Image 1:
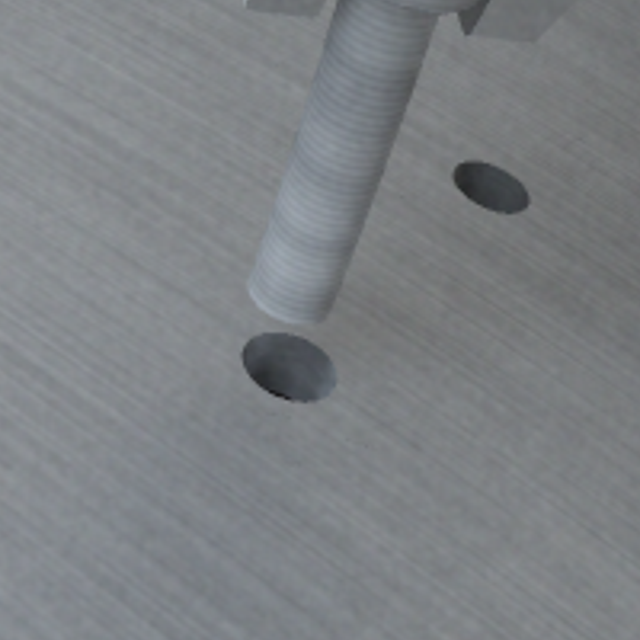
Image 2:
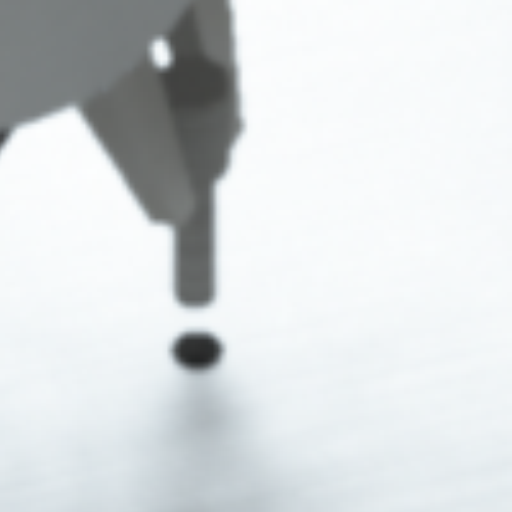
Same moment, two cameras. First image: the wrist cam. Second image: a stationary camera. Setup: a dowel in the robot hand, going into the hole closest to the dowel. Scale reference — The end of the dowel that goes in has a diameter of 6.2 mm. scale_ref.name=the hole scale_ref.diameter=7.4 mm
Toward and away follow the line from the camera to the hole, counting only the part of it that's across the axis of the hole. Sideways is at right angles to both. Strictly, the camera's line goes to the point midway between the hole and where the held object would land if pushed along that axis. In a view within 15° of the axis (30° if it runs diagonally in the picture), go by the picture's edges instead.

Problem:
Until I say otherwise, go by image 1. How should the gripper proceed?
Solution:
Shift the dowel 1.8 mm right and 2.7 mm away from the camera. Then guide it straight in.
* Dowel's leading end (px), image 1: (290, 294)
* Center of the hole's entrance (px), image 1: (289, 366)
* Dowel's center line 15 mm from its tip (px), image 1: (351, 120)
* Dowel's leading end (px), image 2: (195, 292)
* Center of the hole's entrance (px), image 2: (197, 350)
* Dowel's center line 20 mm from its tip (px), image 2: (193, 194)
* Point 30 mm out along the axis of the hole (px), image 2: (197, 204)
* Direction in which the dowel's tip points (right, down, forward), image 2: [0.02, 0.70, 0.71]
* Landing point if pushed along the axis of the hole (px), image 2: (195, 331)
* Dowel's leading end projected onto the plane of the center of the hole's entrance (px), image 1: (259, 380)
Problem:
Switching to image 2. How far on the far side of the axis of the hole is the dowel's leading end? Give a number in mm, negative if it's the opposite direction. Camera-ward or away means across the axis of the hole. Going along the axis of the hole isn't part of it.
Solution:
3.2
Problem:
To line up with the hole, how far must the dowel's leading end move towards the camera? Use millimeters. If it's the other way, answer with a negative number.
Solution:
3.2
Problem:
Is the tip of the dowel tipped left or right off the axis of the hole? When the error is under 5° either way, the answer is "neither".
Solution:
neither
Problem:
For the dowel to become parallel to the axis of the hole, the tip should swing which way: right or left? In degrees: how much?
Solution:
1° left
